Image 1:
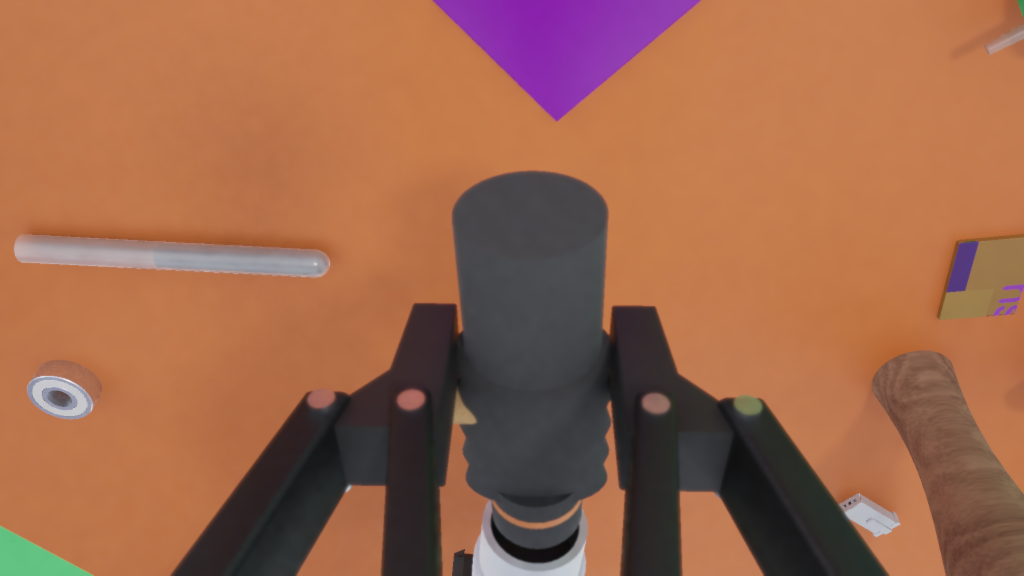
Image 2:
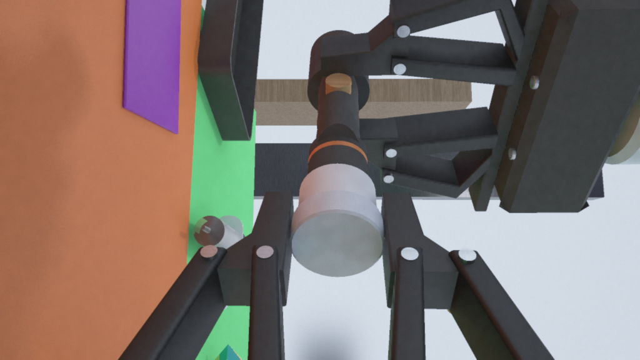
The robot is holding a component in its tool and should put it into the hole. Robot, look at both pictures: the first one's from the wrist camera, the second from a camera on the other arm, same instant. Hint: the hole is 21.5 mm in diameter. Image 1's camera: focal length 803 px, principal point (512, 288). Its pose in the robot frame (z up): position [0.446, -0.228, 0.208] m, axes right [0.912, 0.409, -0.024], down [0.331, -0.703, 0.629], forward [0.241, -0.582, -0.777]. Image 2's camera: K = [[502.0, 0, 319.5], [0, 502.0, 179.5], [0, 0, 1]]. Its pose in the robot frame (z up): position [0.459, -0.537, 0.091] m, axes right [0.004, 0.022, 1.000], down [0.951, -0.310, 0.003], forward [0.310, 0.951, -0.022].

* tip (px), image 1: (537, 511)
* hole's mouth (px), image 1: (535, 523)
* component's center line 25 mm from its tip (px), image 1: (535, 442)
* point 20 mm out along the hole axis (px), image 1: (542, 471)
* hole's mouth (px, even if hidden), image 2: (337, 194)
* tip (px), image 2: (337, 184)
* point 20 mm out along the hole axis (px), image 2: (337, 159)
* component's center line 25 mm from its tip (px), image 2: (338, 138)
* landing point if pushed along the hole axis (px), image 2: (337, 194)
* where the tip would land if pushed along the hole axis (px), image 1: (535, 523)
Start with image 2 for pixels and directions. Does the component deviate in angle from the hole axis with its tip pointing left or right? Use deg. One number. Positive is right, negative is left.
0
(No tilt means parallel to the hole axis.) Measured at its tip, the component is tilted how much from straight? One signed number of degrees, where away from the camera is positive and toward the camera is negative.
+6°
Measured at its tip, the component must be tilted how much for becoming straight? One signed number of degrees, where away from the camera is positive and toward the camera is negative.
-6°
